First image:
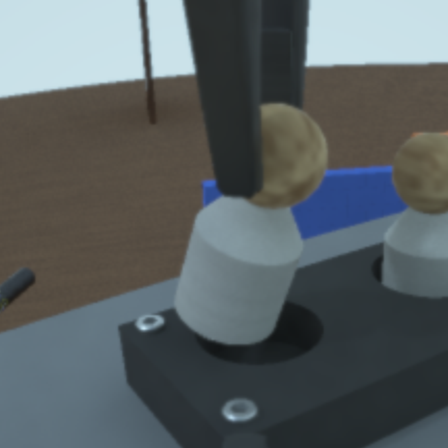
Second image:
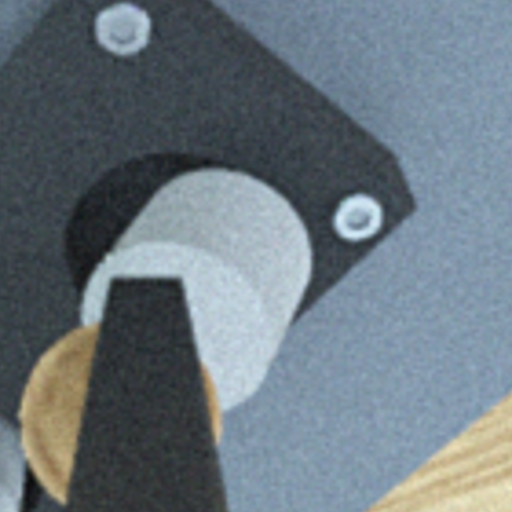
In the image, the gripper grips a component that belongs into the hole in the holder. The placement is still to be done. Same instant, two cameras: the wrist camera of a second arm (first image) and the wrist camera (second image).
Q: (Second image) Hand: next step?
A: Swing the component's back end 19° right and 3° to the far side, pivoting on its leading end. Shift the component 7 mm left and 2 mm to the far side. Then push it straight in.
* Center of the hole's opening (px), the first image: (259, 329)
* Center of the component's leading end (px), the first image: (224, 311)
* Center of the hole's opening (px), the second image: (171, 250)
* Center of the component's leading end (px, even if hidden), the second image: (225, 249)
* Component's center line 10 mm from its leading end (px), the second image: (201, 288)
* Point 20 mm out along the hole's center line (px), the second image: (174, 338)
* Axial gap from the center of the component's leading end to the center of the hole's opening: 5 mm
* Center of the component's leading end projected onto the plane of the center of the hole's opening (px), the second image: (222, 229)
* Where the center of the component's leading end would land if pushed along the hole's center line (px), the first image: (226, 332)

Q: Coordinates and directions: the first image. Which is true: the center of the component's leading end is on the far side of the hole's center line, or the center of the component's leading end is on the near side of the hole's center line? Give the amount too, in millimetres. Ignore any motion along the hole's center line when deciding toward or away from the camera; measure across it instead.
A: 1 mm to the near side
